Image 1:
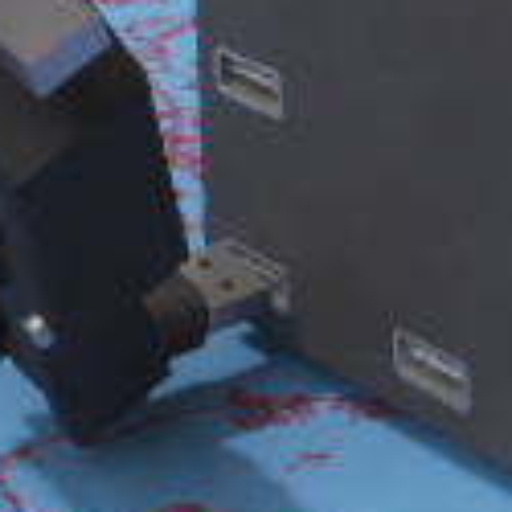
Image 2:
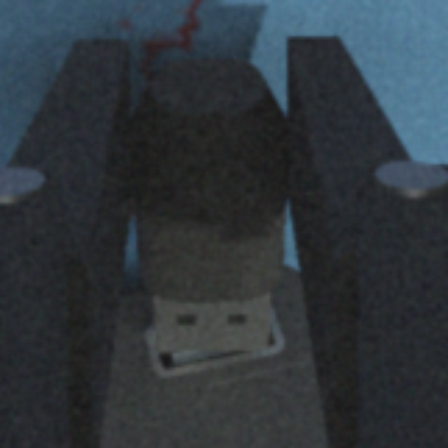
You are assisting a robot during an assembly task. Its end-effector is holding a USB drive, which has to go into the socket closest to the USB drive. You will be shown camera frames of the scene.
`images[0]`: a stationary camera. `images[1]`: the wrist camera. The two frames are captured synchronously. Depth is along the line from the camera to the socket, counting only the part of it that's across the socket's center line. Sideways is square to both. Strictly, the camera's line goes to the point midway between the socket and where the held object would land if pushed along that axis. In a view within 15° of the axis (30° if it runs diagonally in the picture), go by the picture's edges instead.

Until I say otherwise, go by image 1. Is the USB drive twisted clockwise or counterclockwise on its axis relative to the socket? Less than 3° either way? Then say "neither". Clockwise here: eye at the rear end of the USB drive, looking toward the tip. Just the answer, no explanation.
Clockwise
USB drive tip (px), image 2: (212, 334)
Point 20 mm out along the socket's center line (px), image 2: (212, 218)
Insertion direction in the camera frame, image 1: [0.83, -0.16, 0.54]
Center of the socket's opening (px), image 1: (255, 275)
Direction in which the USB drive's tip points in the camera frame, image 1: [0.83, -0.16, 0.54]
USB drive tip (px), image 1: (246, 275)
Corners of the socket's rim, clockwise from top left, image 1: (226, 243), (283, 273), (284, 308), (227, 277)
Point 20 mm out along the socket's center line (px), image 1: (141, 317)
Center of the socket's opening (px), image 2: (214, 338)
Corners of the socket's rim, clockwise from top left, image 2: (152, 331), (264, 307), (277, 345), (162, 371)
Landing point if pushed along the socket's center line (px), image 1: (257, 271)
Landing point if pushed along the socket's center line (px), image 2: (212, 344)
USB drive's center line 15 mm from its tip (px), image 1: (161, 307)

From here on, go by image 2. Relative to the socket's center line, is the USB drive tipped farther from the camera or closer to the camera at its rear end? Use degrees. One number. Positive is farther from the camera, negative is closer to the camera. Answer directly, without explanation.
0
